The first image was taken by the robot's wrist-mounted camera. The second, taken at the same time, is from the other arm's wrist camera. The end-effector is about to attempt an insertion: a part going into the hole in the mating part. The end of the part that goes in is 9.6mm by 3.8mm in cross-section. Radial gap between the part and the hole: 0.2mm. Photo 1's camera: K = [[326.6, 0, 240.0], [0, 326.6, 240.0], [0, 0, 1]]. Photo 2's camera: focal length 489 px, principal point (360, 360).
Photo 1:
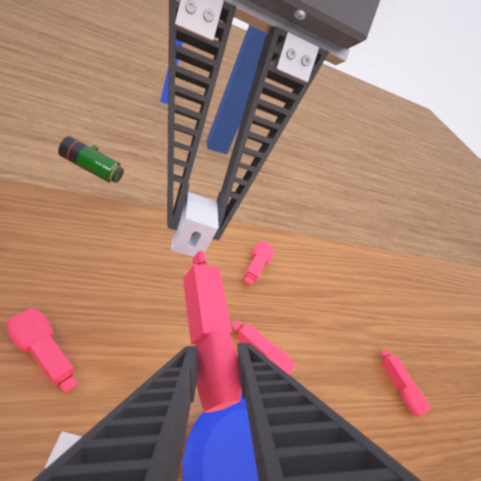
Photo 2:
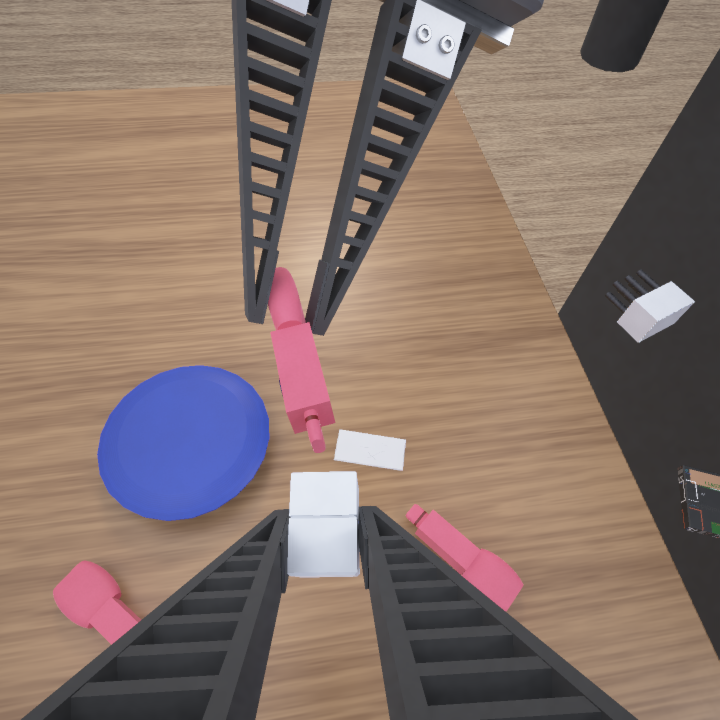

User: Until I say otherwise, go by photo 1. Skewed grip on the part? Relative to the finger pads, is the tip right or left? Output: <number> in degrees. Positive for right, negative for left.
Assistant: -8
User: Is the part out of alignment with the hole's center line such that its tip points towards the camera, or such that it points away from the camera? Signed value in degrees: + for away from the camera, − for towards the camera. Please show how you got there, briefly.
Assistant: If it were straight, the part would be seen about 42° from end-on
It's seen about 59° from end-on
Its back end leans 59 - 42 = 17° away from the camera, so its tip points towards the camera
=> -17
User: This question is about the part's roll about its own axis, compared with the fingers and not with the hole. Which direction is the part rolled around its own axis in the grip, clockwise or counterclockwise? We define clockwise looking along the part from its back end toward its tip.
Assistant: Clockwise
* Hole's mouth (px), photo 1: (194, 239)
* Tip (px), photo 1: (198, 255)
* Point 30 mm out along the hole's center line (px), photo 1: (191, 284)
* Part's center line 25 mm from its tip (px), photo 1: (205, 303)
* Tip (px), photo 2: (318, 446)
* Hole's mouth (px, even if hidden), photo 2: (327, 480)
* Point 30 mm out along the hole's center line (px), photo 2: (328, 378)
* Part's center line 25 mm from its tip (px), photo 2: (302, 376)
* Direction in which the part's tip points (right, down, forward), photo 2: [0.25, 0.77, -0.59]
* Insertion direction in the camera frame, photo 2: [0.01, 0.91, -0.42]
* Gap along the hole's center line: 9.6 mm
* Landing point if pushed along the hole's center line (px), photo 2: (317, 480)
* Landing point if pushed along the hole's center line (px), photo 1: (198, 242)
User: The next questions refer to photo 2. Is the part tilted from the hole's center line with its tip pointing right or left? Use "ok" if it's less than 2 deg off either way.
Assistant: Right
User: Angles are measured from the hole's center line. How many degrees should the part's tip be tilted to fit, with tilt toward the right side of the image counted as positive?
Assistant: -13°
